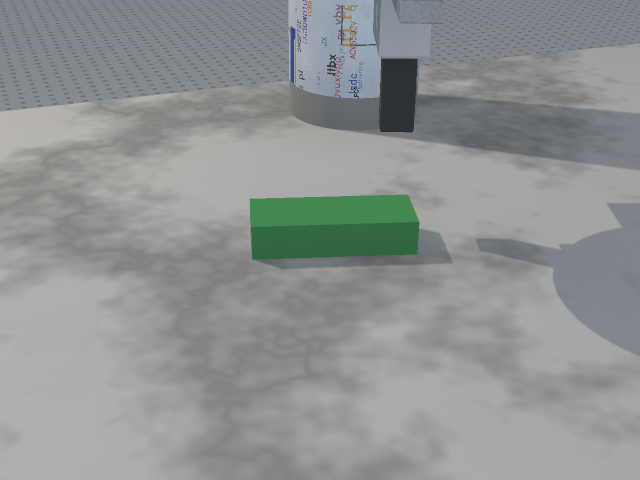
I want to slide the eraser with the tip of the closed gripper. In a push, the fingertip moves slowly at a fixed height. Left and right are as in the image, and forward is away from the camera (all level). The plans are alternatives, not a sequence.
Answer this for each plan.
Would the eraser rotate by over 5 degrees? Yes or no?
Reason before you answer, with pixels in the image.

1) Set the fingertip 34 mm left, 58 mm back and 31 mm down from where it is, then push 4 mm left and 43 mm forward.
Center of mass: (332, 226)
Path: (290, 292) to (283, 229)
Looking along the push, its line passes 16 mm left of the center of mass.
Pushing on the left turns it clockwise.
Answer: Yes

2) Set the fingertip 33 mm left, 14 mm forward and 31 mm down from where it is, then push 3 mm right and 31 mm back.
Center of mass: (332, 226)
Path: (299, 192) to (305, 230)
Looking along the push, its line passes 9 mm right of the center of mass.
Pushing on the right turns it counterclockwise.
Answer: Yes
